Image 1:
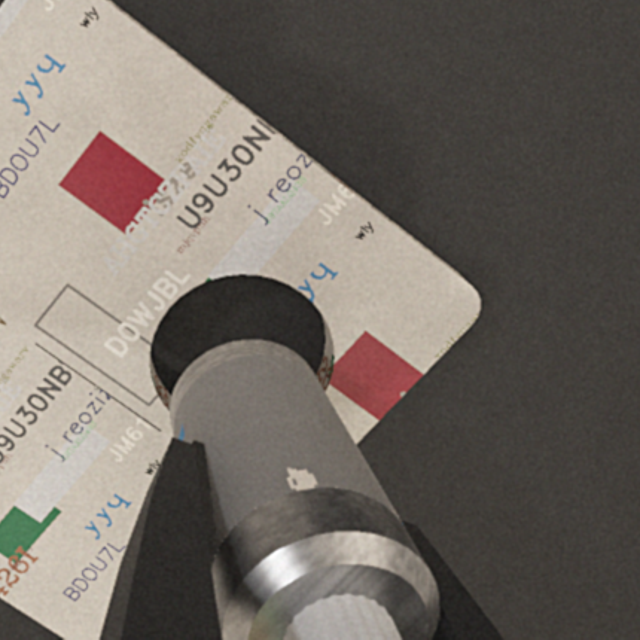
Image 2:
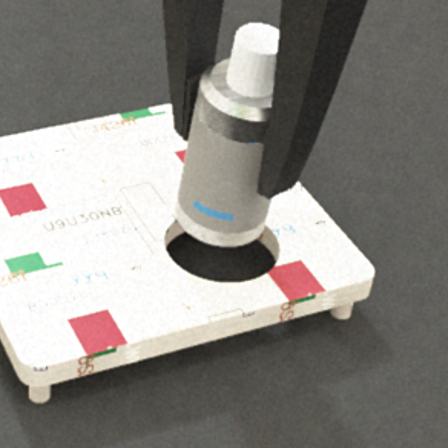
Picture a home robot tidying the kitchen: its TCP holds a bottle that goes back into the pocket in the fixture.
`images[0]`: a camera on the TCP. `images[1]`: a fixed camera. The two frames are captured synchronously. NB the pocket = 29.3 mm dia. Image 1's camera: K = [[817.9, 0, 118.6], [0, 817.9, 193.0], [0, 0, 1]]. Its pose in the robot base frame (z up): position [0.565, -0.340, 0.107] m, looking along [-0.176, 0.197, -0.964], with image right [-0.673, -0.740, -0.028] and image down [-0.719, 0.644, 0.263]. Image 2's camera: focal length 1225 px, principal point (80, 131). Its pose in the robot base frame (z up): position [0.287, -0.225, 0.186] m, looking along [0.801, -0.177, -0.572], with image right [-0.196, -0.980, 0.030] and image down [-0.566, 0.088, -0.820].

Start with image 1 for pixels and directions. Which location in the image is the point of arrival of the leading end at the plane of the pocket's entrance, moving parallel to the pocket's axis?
(235, 372)

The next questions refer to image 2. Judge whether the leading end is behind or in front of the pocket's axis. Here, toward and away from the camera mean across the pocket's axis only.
In front

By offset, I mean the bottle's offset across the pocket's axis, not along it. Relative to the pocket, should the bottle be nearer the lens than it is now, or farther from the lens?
Farther

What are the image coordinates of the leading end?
(218, 219)

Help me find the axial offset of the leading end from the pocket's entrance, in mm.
8.9

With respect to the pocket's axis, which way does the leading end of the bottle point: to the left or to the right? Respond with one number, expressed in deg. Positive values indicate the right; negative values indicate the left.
-5

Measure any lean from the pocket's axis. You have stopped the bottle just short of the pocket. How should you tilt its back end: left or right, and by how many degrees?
Left, 5°

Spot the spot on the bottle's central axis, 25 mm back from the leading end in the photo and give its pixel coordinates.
(236, 143)

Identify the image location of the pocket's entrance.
(221, 244)

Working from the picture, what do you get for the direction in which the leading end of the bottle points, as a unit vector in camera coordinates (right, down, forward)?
[-0.10, 0.76, 0.64]

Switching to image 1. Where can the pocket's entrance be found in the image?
(241, 360)

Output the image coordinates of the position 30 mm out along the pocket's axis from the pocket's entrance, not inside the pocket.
(269, 472)

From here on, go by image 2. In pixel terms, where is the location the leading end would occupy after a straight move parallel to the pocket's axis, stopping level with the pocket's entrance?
(215, 247)

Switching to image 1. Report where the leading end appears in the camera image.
(242, 400)

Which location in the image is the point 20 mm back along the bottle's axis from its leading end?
(277, 487)

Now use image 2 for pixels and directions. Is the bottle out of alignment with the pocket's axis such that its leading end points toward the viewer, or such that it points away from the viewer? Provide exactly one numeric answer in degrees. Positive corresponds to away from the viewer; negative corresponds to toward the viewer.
5

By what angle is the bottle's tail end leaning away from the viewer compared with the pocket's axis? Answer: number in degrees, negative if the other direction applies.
-5

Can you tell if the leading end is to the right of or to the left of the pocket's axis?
Left

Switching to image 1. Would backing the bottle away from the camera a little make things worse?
Yes
